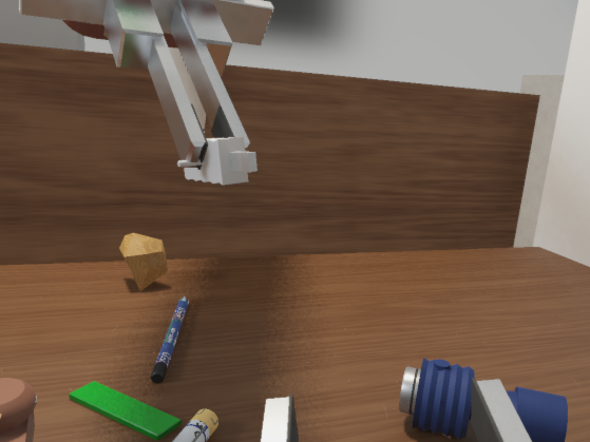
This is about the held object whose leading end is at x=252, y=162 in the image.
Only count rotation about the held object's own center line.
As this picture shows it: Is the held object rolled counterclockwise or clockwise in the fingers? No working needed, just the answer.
Counterclockwise
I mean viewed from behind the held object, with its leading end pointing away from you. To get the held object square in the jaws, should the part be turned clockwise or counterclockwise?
Counterclockwise
